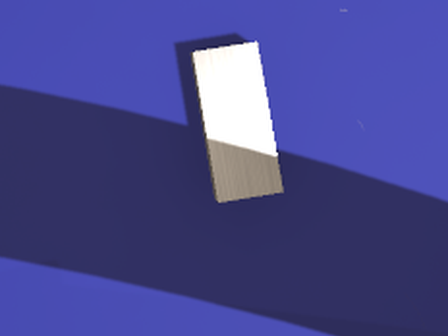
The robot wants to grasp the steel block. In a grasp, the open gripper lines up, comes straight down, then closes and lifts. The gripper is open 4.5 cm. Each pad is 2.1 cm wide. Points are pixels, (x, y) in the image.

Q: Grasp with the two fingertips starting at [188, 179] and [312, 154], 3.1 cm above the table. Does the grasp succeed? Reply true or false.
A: false
